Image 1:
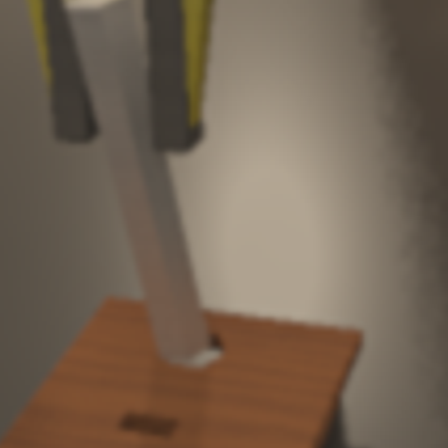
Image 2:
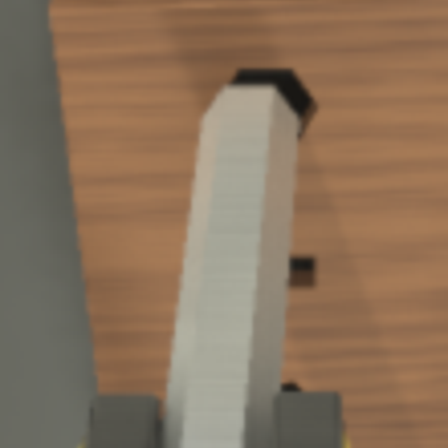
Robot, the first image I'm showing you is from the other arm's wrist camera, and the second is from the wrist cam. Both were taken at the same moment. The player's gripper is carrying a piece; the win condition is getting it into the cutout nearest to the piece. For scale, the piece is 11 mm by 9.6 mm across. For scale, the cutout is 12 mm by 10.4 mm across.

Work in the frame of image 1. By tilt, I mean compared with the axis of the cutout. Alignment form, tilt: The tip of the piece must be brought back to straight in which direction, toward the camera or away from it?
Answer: The tip must be brought back 7° toward the camera.
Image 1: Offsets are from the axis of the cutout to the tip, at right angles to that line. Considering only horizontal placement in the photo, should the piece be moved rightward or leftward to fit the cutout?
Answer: It should be moved rightward.
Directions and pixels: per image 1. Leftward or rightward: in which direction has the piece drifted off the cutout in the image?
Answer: Leftward
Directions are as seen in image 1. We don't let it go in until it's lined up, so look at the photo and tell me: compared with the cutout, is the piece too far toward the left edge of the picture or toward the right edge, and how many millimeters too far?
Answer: Toward the left edge, 1.9 mm
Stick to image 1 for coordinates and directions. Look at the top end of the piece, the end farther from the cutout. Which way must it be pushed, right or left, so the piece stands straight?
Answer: Right
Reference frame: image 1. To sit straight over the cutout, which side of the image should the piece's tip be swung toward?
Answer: Left
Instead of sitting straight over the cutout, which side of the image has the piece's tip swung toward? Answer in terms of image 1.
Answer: Right
